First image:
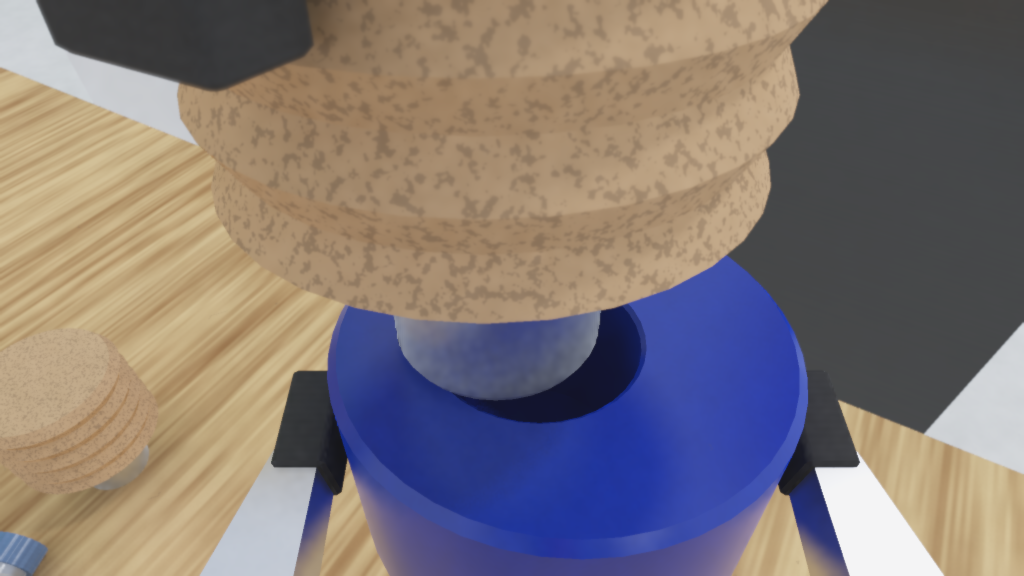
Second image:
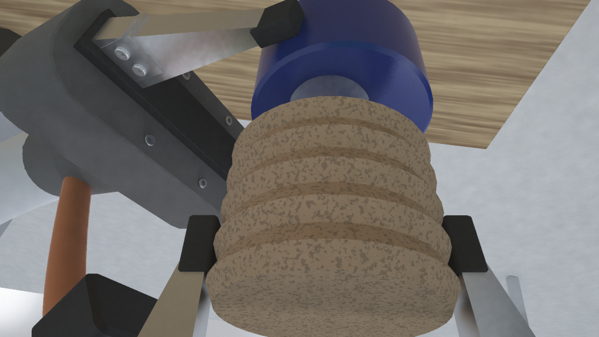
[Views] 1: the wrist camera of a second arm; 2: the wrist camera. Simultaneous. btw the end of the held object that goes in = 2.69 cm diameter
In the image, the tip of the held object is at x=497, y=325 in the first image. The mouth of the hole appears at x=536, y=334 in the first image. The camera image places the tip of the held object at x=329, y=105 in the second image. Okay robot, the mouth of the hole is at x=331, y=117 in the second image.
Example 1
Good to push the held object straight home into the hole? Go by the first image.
Not yet. Move the held object 5.2 mm right and 1.6 mm towards the camera. Then guide it straight in.
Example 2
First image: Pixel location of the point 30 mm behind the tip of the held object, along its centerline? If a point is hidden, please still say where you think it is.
x=492, y=118
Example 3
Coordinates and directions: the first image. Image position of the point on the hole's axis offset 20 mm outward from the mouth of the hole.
x=540, y=209
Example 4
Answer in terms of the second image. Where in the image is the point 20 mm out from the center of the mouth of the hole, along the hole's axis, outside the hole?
x=331, y=161
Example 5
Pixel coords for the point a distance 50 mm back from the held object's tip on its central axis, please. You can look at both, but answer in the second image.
x=329, y=241
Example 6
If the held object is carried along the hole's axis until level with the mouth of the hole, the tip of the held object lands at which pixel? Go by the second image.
x=329, y=105
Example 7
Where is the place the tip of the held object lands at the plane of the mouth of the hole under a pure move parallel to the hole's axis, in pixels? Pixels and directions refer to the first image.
x=497, y=326
